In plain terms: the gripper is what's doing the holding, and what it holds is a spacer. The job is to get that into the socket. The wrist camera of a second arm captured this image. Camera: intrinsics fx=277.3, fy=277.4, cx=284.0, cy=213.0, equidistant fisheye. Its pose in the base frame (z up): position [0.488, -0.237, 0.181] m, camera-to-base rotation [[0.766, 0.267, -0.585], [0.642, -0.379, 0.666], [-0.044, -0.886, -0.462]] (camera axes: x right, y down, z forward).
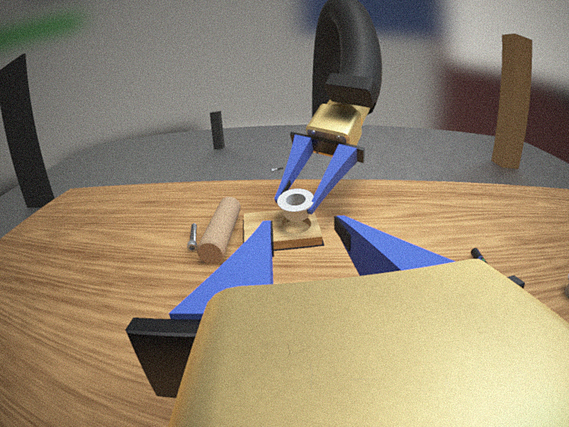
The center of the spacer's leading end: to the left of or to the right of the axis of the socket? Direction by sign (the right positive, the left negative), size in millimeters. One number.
1.1

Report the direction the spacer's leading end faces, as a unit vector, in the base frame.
[-0.08, 0.21, -0.98]

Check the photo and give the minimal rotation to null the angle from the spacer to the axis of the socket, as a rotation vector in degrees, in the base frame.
[-4, 3, 1]

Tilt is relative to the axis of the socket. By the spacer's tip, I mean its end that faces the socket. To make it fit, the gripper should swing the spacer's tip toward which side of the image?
Left

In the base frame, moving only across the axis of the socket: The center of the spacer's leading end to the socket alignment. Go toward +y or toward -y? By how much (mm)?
1.5 mm -y

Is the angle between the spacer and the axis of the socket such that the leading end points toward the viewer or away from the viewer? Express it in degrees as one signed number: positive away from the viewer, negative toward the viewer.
1.9

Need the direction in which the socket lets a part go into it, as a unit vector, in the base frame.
[-0.13, 0.13, -0.98]
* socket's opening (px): (296, 223)
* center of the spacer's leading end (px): (297, 212)
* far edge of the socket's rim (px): (296, 213)
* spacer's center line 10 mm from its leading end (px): (296, 206)
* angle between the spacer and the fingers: 71.8 degrees
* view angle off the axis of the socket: 49.9 degrees
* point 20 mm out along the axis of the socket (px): (296, 209)
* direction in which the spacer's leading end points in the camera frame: [0.11, 0.76, 0.64]
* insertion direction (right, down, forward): [0.02, 0.79, 0.62]
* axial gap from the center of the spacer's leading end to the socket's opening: 15.0 mm
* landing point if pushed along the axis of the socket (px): (297, 222)
